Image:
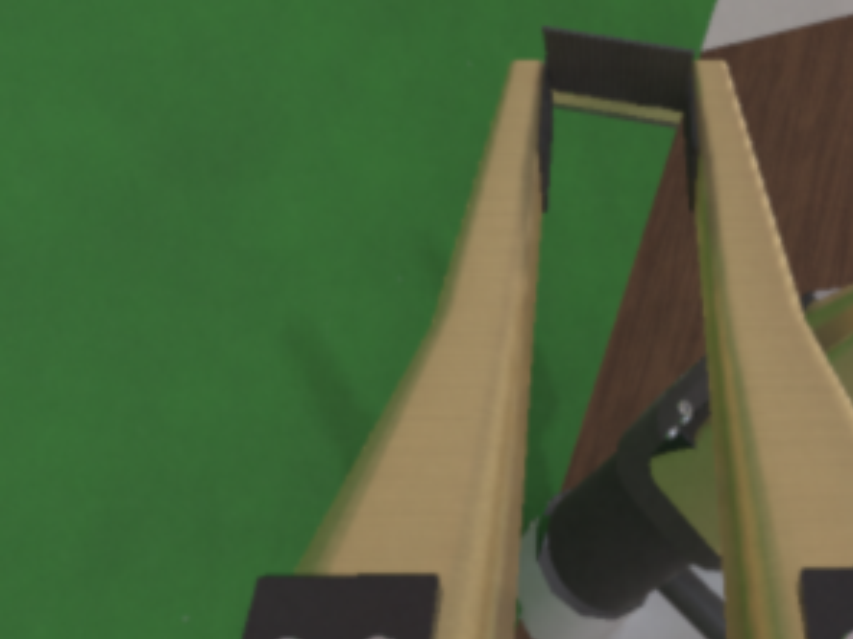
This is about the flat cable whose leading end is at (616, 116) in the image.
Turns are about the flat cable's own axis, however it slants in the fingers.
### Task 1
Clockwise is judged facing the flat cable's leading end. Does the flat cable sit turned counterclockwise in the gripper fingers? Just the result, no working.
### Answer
Yes

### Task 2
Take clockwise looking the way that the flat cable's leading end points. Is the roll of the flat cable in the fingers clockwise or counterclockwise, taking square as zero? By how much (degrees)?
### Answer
Clockwise, 10°

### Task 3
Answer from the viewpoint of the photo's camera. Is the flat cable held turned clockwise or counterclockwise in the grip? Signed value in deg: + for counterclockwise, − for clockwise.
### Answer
-10

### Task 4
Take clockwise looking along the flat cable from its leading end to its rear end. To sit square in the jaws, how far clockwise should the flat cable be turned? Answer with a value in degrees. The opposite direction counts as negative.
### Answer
10
